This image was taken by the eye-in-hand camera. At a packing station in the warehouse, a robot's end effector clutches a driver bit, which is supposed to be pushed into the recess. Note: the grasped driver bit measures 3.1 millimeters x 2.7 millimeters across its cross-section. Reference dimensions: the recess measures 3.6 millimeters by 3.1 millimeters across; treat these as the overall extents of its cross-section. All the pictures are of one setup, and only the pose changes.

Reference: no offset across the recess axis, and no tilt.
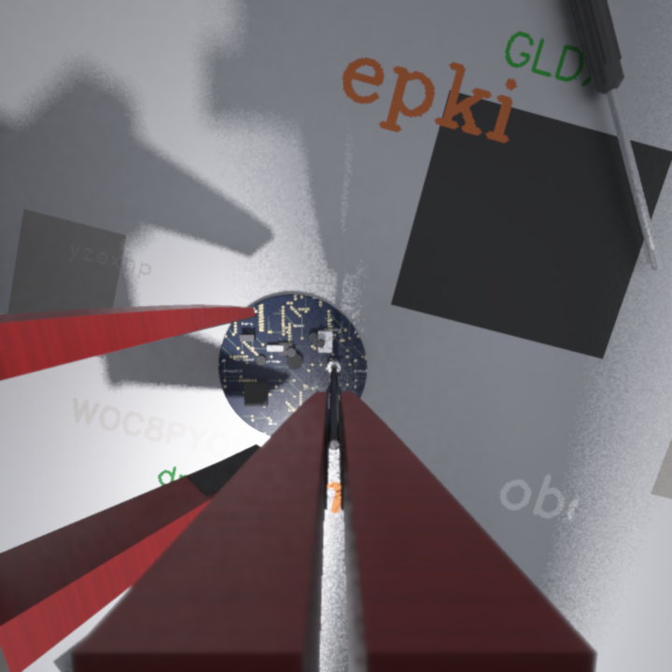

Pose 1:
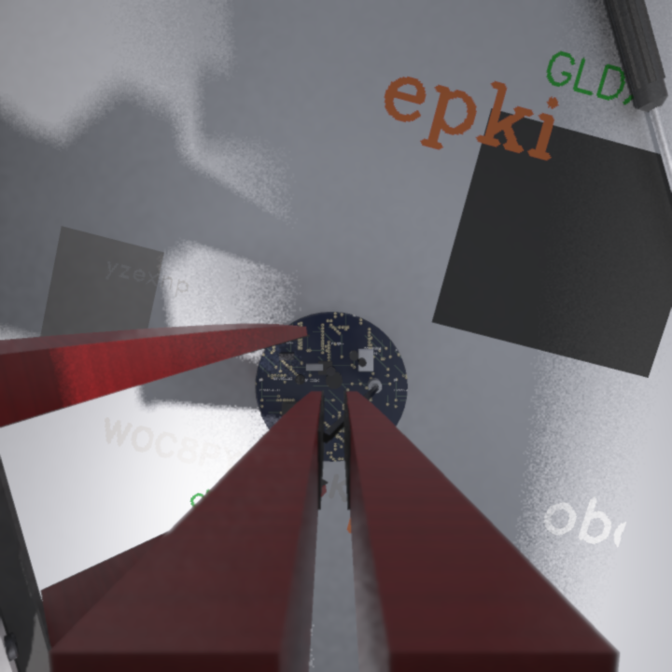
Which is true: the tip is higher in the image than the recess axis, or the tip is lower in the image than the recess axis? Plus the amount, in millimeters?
0 mm

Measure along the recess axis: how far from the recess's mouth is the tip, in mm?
Hard to tell when looking along the axis: about 0 to 12 mm. A side view would help.

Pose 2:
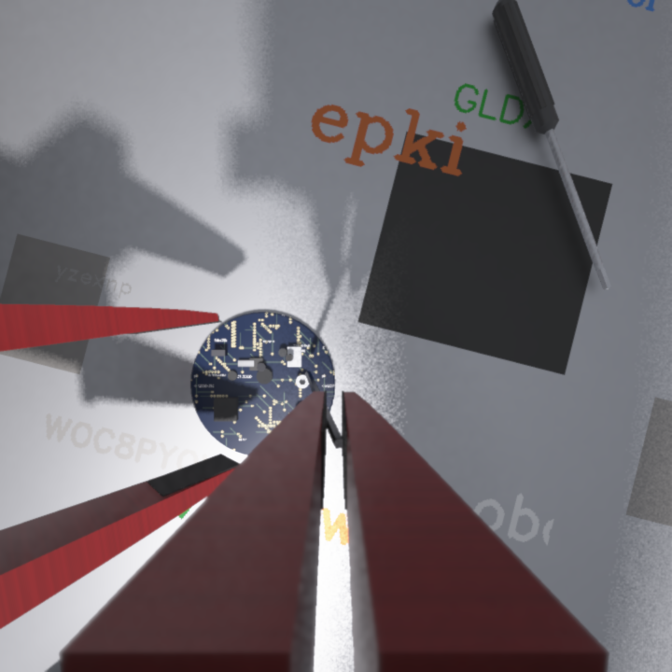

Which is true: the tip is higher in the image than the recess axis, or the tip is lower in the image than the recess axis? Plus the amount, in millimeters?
higher, 5 mm

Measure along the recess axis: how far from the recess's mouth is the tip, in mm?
Hard to tell when looking along the axis: about 1 to 21 mm. A side view would help.

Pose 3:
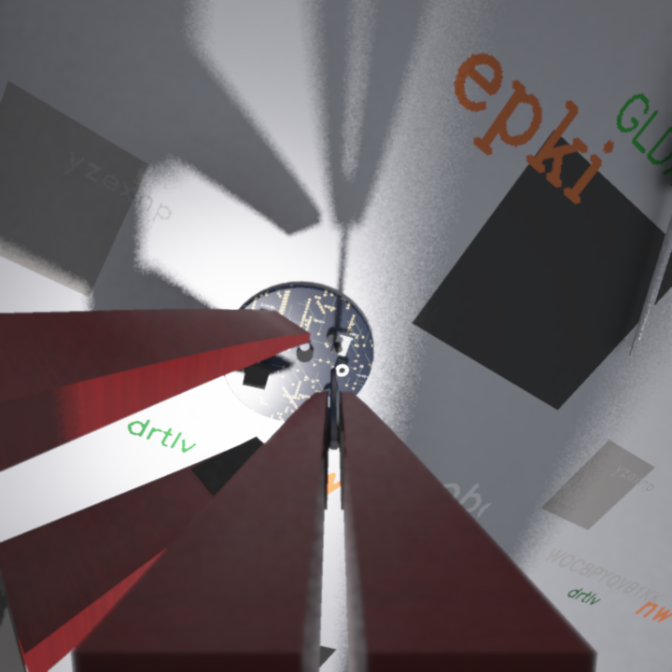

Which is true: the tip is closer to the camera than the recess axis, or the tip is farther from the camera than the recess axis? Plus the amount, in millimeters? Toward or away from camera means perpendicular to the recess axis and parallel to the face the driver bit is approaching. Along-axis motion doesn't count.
closer, 4 mm

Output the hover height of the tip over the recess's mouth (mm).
5 mm

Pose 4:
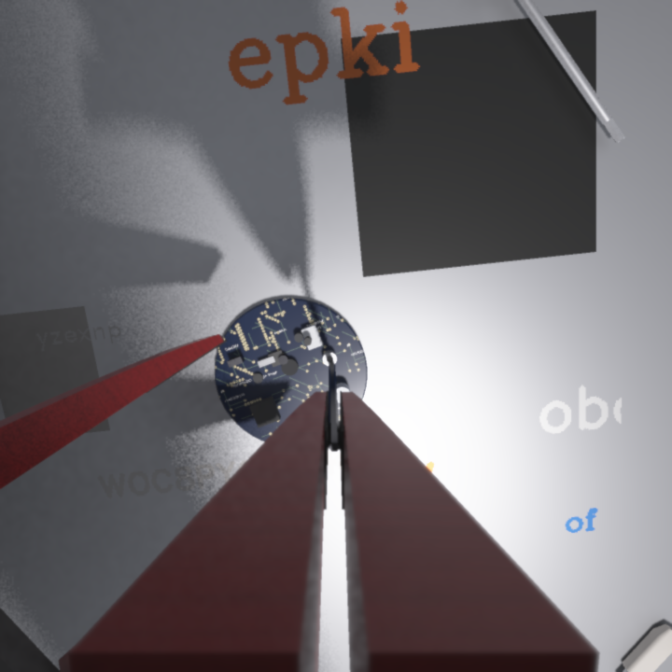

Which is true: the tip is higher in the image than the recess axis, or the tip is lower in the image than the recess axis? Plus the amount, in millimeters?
lower, 3 mm

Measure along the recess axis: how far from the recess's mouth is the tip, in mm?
Hard to tell when looking along the axis: about 0 to 9 mm. A side view would help.

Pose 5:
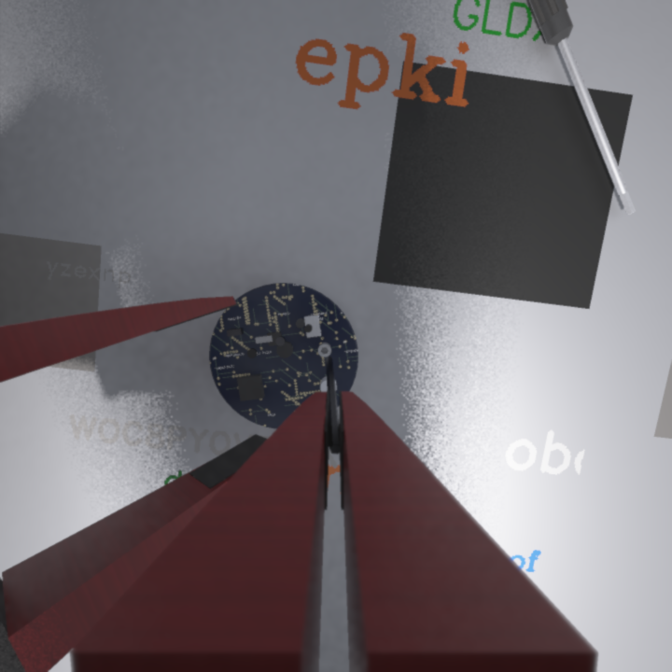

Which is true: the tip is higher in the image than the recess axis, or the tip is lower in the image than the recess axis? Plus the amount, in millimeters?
lower, 3 mm

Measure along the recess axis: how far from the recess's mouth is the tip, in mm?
Hard to tell when looking along the axis: about 0 to 16 mm. A side view would help.

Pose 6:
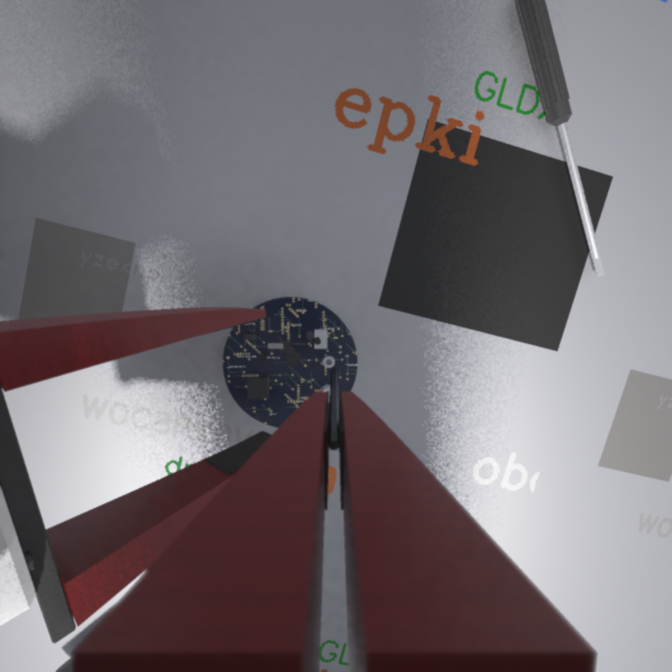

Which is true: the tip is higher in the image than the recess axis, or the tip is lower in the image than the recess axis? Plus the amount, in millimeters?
higher, 2 mm

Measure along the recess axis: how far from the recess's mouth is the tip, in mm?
Hard to tell when looking along the axis: about 16 to 38 mm. A side view would help.

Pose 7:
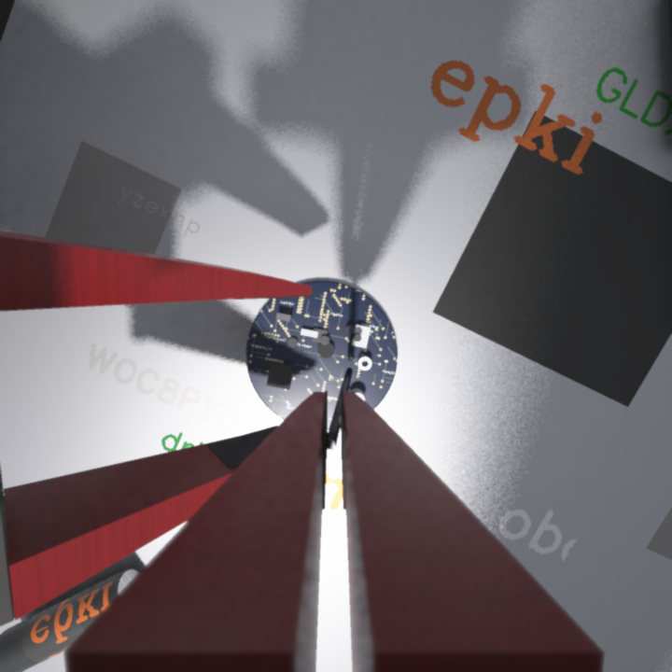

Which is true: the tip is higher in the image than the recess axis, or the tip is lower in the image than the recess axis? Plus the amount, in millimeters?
lower, 2 mm

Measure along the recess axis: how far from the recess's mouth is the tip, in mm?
Hard to tell when looking along the axis: about 0 to 12 mm. A side view would help.
